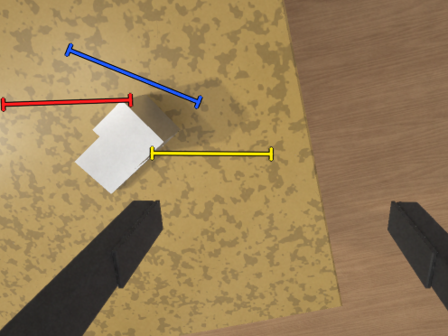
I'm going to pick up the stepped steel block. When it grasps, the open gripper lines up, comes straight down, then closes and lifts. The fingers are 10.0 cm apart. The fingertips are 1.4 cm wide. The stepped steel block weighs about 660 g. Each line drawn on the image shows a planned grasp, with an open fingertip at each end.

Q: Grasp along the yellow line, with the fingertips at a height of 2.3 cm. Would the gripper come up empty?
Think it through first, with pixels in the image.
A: Open fingertips: [152, 153] and [271, 154]
Way in: a finger hits the stepped steel block at [141, 162].
Answer: Yes
